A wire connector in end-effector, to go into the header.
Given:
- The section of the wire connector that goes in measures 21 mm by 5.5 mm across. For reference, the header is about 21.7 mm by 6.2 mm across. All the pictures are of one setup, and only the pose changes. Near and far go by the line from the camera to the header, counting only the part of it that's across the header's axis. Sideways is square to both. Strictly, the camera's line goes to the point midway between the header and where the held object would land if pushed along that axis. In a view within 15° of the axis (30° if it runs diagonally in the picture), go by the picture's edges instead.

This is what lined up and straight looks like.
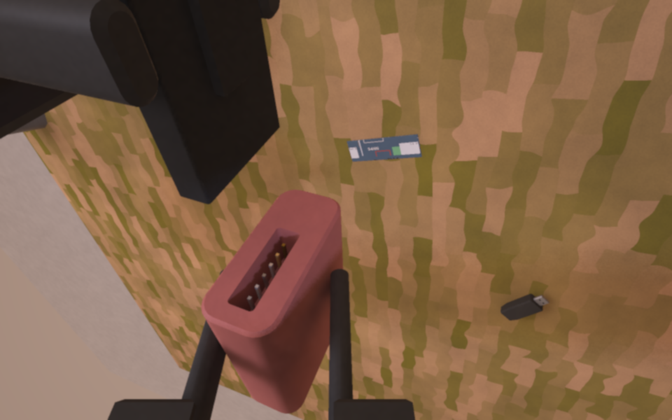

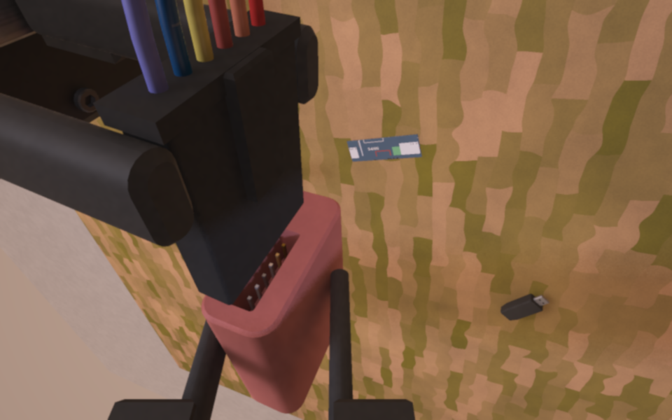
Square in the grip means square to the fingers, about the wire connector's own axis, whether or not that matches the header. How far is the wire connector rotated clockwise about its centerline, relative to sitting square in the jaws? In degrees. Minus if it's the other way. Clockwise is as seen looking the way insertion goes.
0

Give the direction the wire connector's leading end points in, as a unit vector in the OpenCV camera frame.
[-0.02, 0.68, 0.73]

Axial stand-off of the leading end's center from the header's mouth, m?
0.0227 m

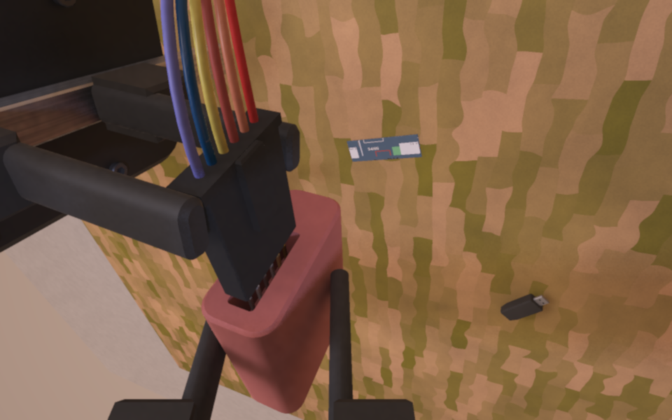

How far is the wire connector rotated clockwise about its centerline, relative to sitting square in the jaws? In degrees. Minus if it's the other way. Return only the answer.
0

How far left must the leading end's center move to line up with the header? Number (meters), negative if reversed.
-0.0001

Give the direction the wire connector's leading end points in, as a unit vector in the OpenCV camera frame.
[0.04, 0.70, 0.72]

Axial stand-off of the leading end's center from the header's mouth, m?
0.0029 m

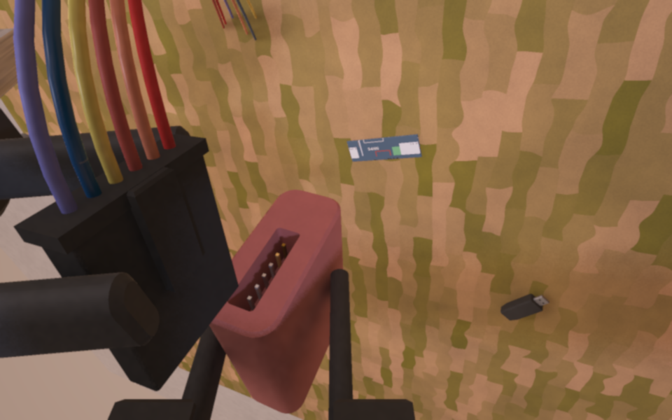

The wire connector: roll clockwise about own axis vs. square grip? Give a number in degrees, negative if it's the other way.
24

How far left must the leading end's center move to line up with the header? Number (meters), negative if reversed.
-0.0165

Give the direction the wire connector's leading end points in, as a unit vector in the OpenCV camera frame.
[0.04, 0.81, 0.58]

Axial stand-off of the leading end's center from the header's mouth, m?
0.0098 m

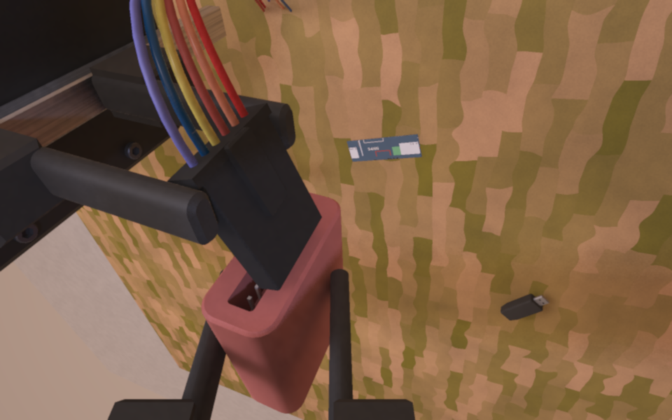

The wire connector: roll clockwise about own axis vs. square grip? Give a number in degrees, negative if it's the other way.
1

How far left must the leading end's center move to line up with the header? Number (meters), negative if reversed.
0.0063

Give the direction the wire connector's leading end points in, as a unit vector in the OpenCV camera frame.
[0.36, 0.73, 0.58]

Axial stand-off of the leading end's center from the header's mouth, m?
0.0023 m

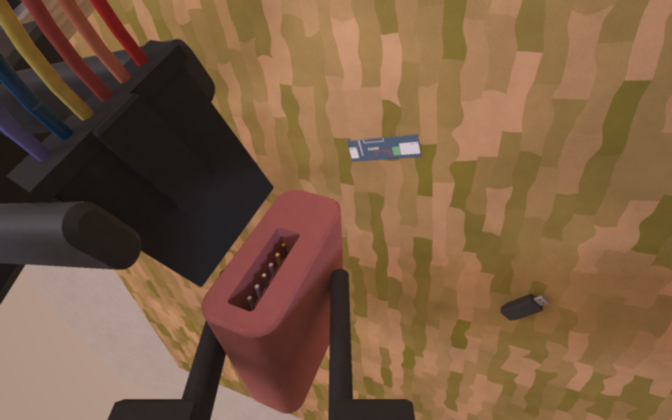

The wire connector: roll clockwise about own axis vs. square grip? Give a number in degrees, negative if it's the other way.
22

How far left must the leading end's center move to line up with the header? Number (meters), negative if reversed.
-0.0044

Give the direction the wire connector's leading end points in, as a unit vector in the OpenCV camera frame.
[0.29, 0.52, 0.80]

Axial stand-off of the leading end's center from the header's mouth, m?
0.0176 m

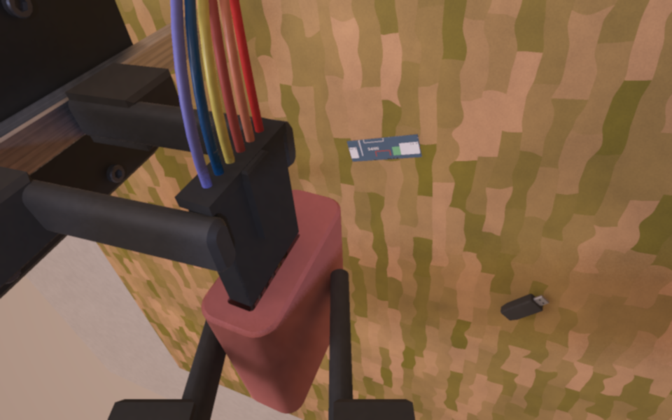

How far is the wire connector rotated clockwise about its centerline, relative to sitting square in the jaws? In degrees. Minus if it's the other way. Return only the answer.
6

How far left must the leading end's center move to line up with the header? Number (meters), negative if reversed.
0.0003

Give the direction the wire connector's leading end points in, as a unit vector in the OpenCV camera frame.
[0.04, 0.70, 0.72]

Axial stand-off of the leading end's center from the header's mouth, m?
0.0010 m

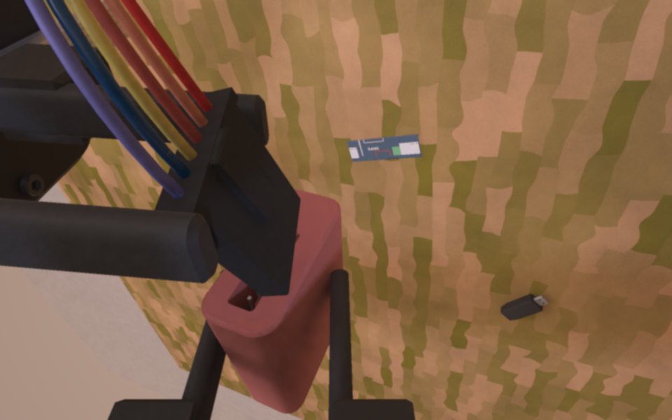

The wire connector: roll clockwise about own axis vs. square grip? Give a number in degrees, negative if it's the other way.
2

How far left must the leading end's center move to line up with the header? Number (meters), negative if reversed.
0.0043

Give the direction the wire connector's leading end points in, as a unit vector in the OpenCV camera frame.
[0.29, 0.52, 0.80]

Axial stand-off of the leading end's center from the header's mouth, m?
0.0093 m
